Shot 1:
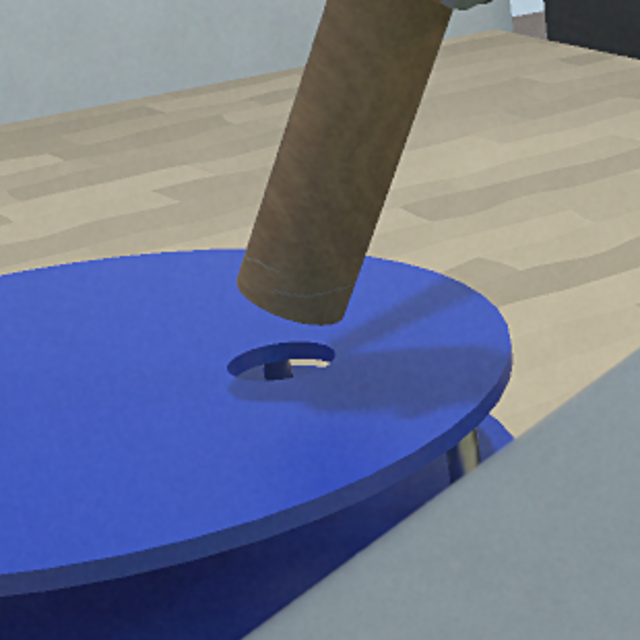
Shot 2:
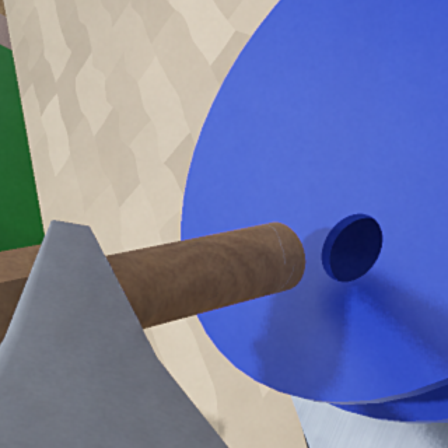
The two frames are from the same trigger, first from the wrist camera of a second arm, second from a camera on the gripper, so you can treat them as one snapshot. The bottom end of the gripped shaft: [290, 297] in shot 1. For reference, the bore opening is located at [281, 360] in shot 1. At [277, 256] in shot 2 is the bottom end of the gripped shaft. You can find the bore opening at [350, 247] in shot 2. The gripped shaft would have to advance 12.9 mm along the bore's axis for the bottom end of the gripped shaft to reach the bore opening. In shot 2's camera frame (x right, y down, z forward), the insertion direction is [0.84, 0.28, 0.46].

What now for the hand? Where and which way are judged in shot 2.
Swing the gripped shaft's tail end 25° up in the image and 10° farther from the camera, pivoting on its tip. Shift the gripped shaft 8.2 mm up in the image and 5.8 mm closer to the camera. Then slide it straight in.
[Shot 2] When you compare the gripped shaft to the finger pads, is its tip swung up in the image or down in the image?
up
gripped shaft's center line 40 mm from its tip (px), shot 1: [378, 40]
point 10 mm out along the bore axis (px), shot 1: [270, 298]
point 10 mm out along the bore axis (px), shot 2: [320, 234]
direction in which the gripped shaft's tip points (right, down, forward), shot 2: [0.86, -0.18, 0.48]
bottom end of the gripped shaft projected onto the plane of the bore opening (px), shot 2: [316, 272]
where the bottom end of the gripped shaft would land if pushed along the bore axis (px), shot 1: [305, 379]
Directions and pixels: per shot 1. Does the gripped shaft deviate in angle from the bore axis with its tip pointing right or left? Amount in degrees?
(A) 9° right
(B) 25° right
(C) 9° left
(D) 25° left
D
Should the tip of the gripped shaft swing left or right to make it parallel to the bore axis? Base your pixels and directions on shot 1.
right
